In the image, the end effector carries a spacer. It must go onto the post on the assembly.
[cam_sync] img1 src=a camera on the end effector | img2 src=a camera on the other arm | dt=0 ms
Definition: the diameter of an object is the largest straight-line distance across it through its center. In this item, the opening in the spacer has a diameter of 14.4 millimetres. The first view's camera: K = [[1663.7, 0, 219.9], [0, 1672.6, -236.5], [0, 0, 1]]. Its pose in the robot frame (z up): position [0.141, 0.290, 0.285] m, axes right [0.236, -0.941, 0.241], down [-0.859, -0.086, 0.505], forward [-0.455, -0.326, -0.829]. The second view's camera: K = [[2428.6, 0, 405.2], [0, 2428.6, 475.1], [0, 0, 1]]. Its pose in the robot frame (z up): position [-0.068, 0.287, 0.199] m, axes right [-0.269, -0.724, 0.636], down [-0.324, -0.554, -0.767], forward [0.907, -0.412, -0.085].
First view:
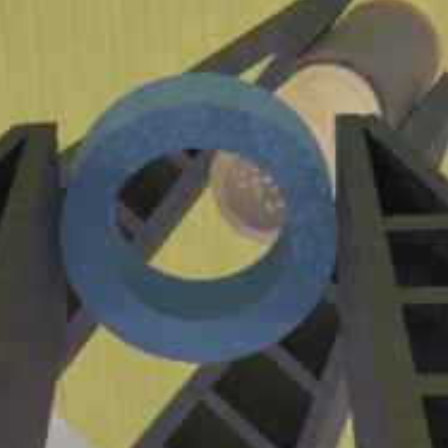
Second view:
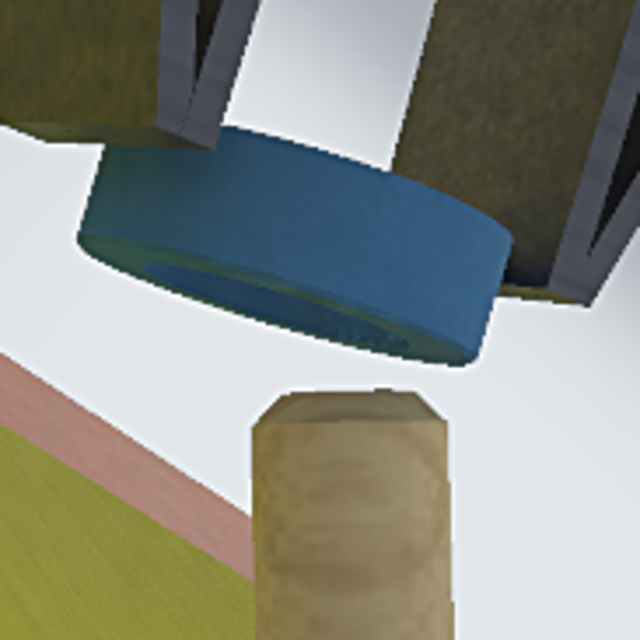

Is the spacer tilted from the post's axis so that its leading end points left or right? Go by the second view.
left
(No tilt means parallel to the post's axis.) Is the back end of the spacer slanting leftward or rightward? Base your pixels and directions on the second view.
It slants rightward.
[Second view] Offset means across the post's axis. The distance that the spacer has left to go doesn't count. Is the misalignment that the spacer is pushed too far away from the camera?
No
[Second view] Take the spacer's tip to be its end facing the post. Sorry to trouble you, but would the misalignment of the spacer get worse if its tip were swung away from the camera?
No
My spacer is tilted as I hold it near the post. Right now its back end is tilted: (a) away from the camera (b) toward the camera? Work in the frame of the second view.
a
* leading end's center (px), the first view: (200, 197)
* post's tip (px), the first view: (264, 189)
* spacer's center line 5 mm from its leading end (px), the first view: (199, 225)
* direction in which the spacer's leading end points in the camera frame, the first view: [0.00, -0.19, 0.98]
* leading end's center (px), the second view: (275, 306)
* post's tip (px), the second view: (348, 392)
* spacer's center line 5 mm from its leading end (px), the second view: (303, 213)
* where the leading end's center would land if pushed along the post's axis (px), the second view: (278, 392)
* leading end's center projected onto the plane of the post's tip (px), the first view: (215, 182)
